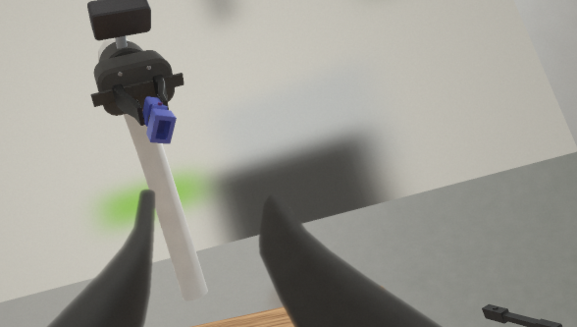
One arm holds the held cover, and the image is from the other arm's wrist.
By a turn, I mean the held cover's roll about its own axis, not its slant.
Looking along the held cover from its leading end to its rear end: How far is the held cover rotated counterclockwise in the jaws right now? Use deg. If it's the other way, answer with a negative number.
-22
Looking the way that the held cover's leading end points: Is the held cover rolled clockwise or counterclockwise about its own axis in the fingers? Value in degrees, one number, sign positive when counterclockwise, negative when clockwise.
22
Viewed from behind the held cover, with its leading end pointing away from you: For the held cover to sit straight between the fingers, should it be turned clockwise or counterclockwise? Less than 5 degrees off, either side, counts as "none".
clockwise
